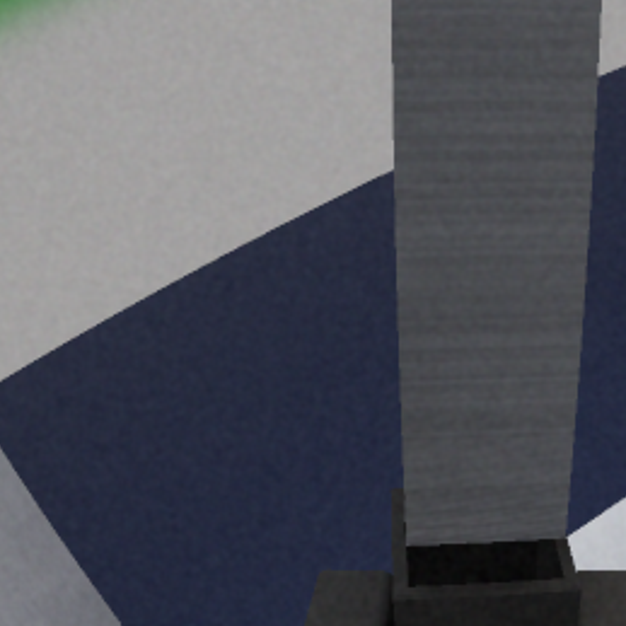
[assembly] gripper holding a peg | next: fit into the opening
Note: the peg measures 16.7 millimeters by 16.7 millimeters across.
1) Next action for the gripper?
It's lined up and straight, so guide it straight in.
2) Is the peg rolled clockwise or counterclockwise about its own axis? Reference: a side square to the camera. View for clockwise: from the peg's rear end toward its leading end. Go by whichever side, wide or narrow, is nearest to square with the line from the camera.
Counterclockwise
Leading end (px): (479, 495)
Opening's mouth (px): (479, 534)
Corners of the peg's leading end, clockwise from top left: (403, 456), (541, 451), (565, 538), (406, 545)
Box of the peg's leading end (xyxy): [403, 451, 565, 545]
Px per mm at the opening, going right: 8.7
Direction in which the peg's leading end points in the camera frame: [-0.01, 0.86, 0.51]
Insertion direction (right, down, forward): [-0.01, 0.86, 0.51]
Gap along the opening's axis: 0.0056 m
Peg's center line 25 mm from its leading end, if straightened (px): (482, 288)
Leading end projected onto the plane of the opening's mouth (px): (478, 533)
